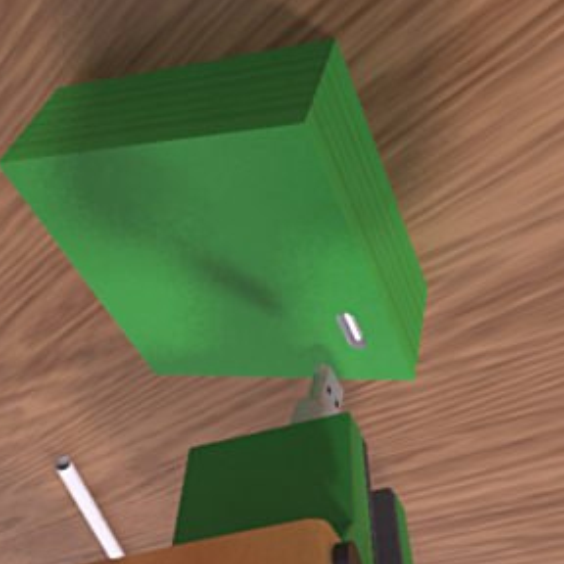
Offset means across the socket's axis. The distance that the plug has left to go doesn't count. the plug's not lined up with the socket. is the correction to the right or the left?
to the right

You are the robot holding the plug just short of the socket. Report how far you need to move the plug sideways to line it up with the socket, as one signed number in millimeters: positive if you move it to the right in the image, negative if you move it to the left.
+2 mm

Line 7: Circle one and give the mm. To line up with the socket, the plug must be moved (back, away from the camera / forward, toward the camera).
Forward, toward the camera, 3 mm

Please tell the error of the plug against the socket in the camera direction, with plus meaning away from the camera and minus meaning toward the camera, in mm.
+3 mm

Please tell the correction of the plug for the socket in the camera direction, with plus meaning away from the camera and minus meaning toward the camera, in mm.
-3 mm
